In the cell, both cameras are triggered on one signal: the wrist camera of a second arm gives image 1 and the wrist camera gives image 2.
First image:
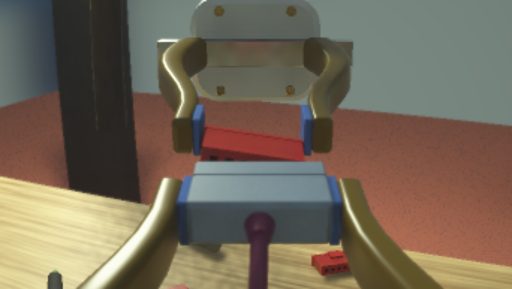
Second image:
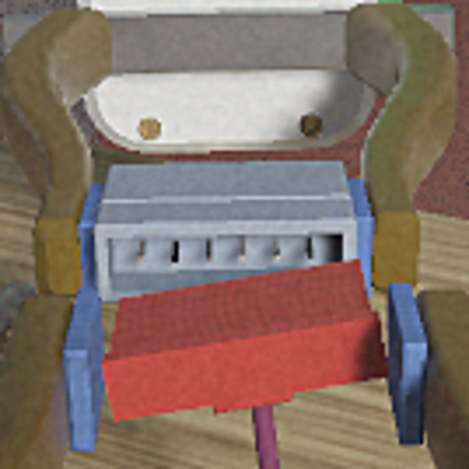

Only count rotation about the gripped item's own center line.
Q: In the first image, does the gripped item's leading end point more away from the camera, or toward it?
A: Toward
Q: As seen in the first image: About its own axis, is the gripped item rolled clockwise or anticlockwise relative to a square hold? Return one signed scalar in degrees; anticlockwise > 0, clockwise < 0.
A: -9
